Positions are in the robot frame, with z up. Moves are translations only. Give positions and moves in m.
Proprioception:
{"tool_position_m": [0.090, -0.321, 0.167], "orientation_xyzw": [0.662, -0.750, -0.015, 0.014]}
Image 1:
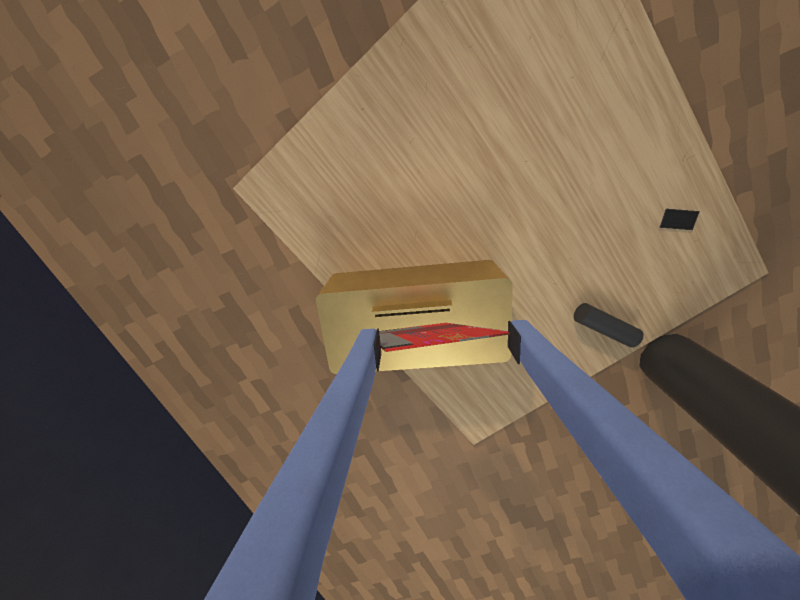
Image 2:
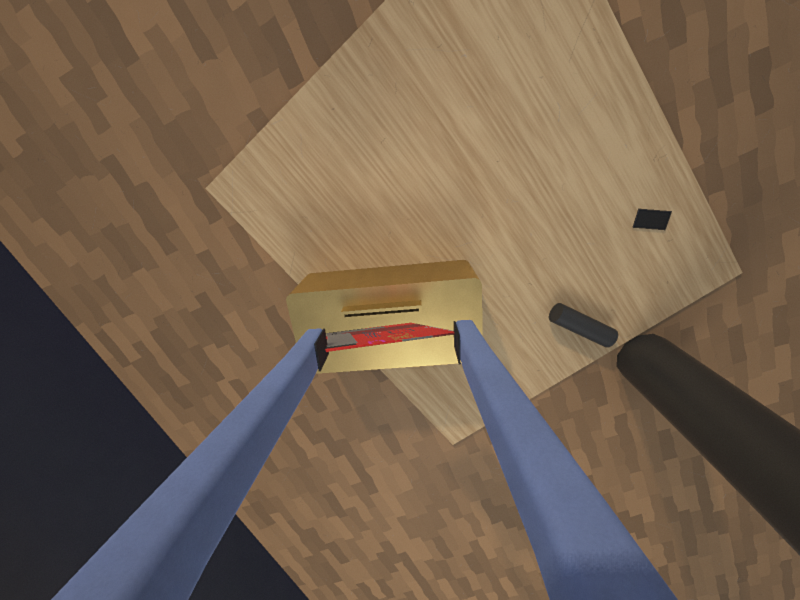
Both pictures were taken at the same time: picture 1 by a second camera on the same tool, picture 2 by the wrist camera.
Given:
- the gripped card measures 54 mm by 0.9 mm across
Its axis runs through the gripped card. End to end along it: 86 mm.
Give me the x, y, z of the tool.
[0.090, -0.321, 0.167]
